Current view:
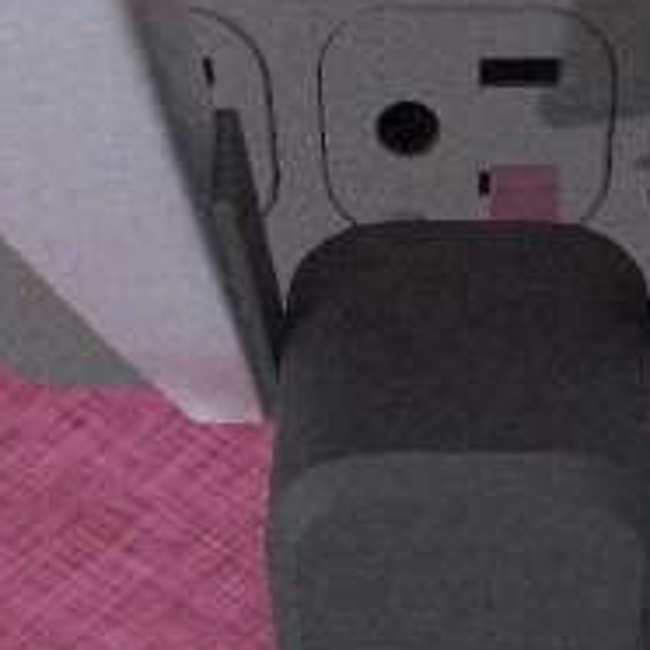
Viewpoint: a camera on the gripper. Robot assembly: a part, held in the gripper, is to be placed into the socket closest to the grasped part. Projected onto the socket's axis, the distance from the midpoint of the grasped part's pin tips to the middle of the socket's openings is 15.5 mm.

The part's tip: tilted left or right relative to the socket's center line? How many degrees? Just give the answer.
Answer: 0°
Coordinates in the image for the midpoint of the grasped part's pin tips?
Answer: (467, 226)
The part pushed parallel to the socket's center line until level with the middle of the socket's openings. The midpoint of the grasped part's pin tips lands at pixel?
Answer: (467, 132)
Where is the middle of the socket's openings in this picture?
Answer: (467, 129)
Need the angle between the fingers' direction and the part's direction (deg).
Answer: 63°
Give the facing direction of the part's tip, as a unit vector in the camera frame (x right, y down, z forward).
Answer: [0.00, -0.77, 0.64]
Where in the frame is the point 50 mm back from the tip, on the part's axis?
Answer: (469, 621)
